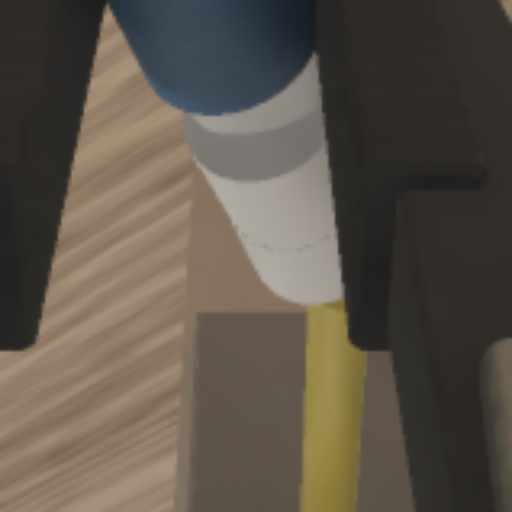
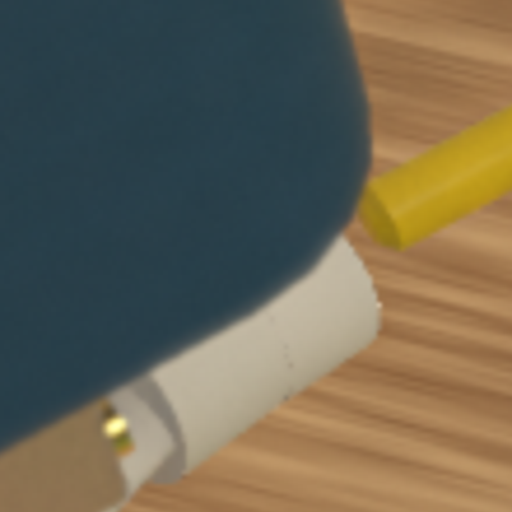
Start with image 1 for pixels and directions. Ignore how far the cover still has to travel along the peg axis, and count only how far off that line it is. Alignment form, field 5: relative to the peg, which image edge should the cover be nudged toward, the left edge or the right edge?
Right edge
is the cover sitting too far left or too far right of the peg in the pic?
too far left
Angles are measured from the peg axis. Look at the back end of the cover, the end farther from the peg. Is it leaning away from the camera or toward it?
Toward it
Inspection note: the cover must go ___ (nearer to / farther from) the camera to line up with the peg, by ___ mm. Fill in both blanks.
Farther from, 1 mm
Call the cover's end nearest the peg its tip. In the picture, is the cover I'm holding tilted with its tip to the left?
No
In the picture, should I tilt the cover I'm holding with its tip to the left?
Yes
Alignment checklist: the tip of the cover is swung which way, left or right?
right
